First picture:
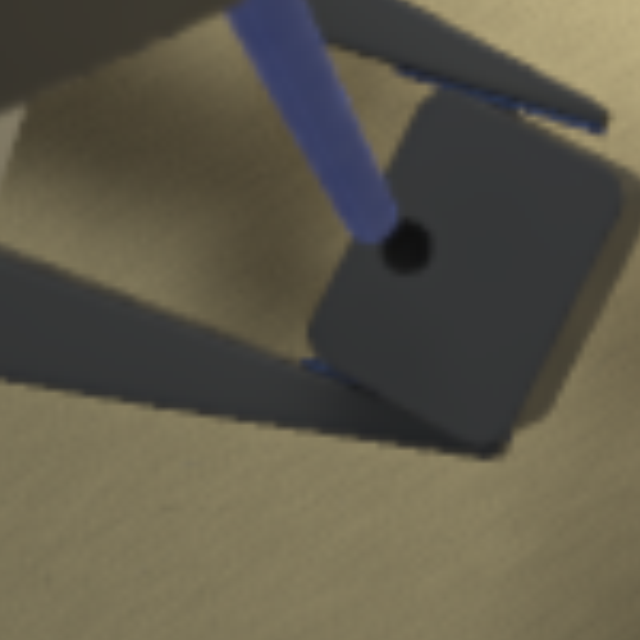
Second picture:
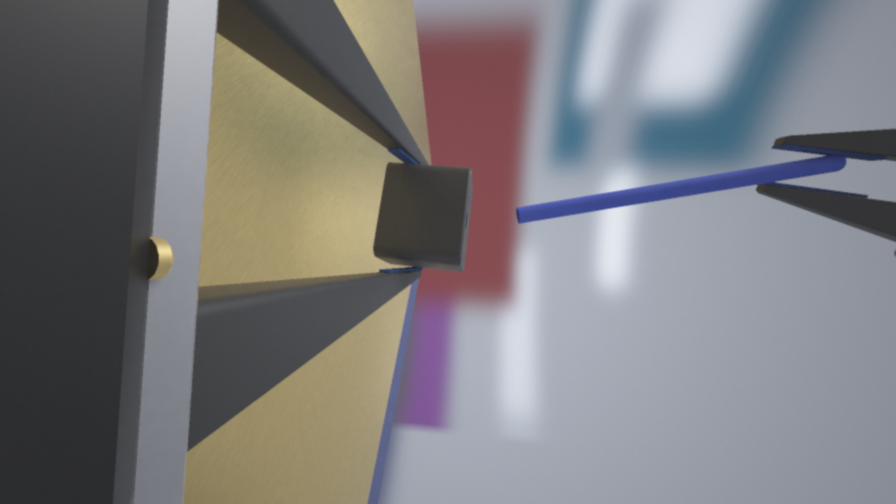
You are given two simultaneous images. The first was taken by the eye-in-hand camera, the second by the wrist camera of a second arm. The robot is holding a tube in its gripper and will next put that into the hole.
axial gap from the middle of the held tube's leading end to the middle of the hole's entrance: 21 mm
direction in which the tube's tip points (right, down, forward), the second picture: [-0.99, 0.16, 0.05]
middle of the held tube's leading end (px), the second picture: (517, 215)
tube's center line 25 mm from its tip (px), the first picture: (343, 162)
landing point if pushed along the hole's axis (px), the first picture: (409, 217)
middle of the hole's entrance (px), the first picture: (406, 246)
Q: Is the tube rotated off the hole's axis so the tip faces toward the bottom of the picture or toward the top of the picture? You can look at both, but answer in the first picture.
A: down
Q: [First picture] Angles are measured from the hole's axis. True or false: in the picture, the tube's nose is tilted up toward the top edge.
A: False
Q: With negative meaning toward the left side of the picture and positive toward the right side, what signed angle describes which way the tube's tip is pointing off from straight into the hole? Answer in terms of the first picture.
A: -8°
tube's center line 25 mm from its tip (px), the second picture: (580, 205)
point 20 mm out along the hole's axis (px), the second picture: (515, 225)
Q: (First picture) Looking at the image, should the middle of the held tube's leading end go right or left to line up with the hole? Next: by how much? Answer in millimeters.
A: 0 mm
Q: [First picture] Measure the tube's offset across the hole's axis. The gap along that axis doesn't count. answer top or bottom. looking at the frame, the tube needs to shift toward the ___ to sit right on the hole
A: bottom
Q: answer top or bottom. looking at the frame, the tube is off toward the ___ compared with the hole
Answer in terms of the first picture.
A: top
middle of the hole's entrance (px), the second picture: (466, 220)
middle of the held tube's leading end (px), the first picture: (370, 215)
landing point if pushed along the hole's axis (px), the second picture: (467, 211)
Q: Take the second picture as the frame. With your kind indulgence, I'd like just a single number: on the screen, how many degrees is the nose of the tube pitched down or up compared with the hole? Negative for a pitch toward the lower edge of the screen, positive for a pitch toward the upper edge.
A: -14°
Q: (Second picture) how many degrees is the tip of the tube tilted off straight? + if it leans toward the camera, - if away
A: +5°
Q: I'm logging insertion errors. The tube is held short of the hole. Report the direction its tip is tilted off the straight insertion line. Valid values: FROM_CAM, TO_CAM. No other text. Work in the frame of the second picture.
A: TO_CAM
